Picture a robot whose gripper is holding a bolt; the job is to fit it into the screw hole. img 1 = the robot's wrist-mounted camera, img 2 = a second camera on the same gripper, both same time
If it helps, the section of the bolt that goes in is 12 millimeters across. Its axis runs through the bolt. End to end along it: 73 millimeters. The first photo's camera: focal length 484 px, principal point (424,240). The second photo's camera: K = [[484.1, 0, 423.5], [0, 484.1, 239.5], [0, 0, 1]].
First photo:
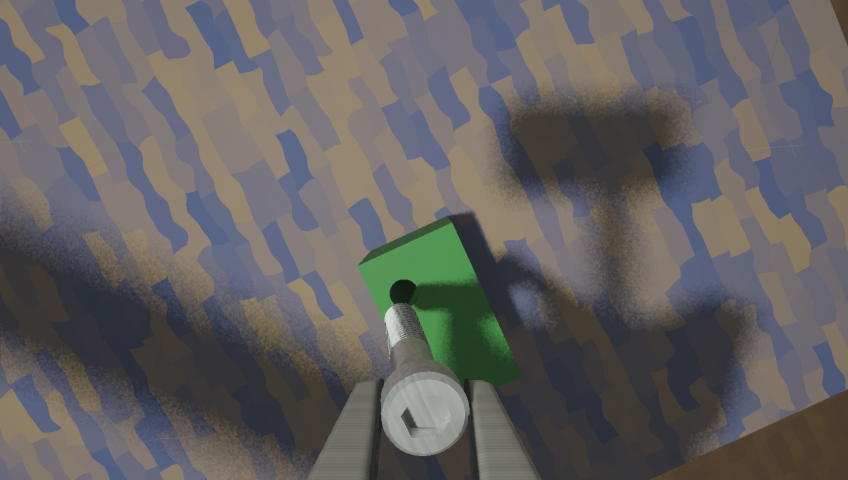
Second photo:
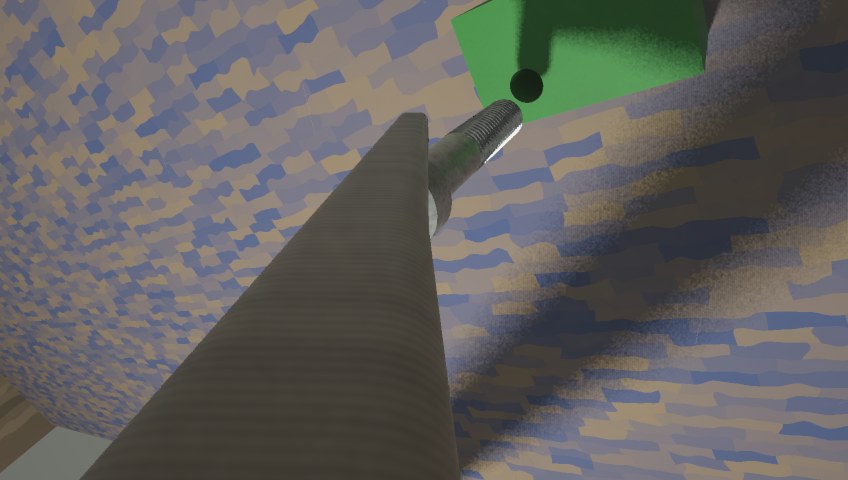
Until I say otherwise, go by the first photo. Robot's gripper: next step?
Tilt the bolt's back end 6.9° left, pivoting on its leading end. Move the bolt 2.4 mm toward the top of the picture. Then slide it straight in.
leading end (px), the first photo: (400,318)
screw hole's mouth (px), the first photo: (404,293)
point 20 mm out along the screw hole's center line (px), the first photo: (401,304)
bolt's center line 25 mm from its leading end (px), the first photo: (406,341)
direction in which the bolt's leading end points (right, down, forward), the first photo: [-0.12, -0.12, 0.99]
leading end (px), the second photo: (504,117)
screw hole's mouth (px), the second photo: (526,86)
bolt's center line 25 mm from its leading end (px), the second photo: (477,140)
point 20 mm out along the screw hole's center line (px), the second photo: (508,105)
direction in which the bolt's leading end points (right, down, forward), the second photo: [0.43, -0.44, 0.79]
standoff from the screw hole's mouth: 30.8 mm
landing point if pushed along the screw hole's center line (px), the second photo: (532,86)
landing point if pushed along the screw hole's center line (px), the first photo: (404,299)
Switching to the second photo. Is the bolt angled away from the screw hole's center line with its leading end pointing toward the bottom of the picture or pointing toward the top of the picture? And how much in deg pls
6.9° down
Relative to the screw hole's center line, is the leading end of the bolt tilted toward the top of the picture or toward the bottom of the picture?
down
